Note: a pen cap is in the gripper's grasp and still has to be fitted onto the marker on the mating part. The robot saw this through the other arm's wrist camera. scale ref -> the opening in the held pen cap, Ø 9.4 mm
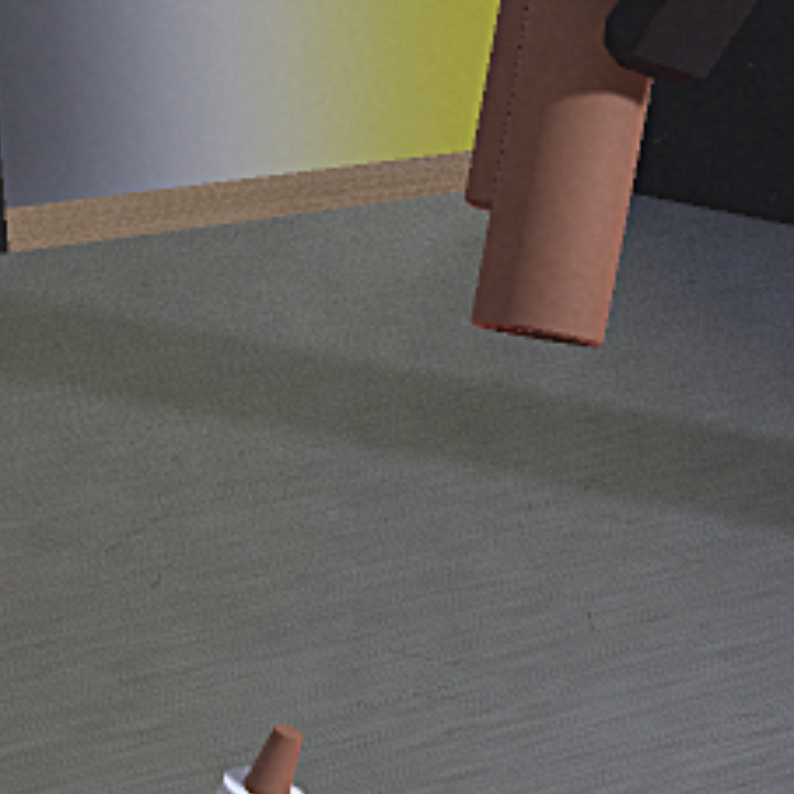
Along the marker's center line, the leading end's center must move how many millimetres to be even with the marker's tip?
40 mm
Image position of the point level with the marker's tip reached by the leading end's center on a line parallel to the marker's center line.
(373, 738)
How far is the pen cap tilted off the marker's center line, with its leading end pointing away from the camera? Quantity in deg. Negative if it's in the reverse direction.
-14.1
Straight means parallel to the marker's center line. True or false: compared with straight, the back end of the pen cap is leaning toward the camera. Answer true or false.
false
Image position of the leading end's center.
(535, 335)
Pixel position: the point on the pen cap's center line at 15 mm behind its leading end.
(567, 162)
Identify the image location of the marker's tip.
(289, 731)
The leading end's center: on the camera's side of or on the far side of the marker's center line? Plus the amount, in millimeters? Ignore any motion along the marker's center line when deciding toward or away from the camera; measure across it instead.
6 mm to the far side
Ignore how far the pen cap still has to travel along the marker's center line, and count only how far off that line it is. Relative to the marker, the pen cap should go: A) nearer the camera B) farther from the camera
A
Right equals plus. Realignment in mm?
-7 mm
